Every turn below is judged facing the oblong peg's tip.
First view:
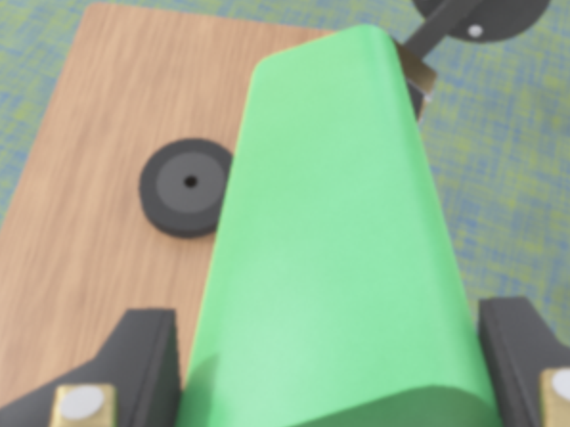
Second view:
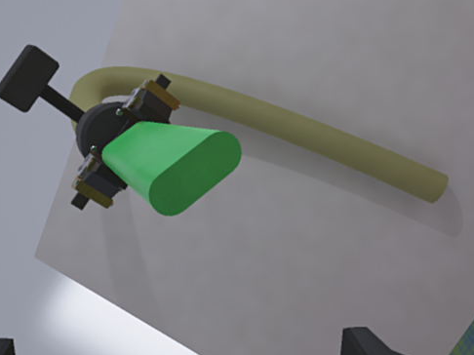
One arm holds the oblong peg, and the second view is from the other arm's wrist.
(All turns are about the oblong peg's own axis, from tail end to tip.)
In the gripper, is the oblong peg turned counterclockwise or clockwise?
Clockwise
